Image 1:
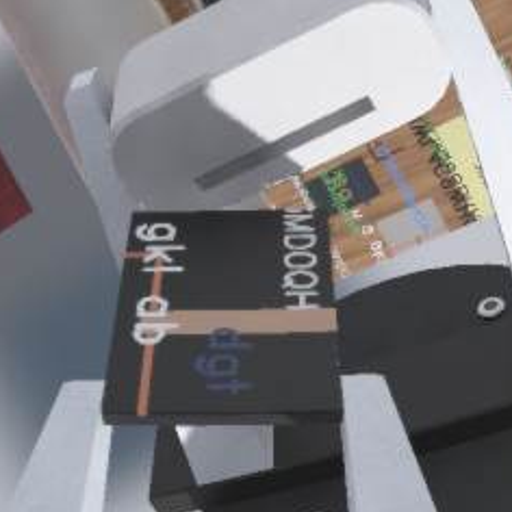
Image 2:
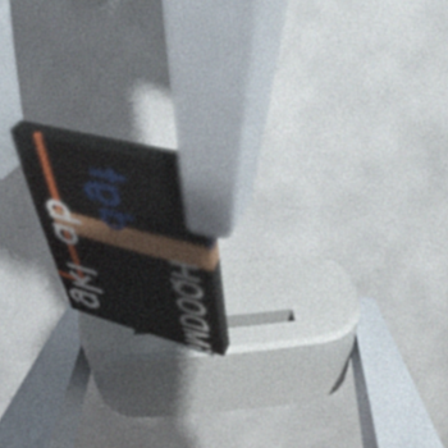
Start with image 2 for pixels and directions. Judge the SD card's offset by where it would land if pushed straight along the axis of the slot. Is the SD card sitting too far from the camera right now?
No
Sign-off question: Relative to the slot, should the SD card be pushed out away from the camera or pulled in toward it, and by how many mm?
Out away from the camera, 3 mm
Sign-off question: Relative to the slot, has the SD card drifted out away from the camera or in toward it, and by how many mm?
In toward the camera, 3 mm
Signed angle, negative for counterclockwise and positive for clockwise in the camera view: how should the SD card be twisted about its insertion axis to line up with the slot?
-27°
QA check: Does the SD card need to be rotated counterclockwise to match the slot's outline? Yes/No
Yes
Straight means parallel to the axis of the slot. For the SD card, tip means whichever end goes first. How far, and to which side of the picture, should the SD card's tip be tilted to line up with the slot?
3° to the left
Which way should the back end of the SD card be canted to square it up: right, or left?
It should be canted right.
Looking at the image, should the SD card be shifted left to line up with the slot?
No
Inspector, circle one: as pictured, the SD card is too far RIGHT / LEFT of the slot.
Left
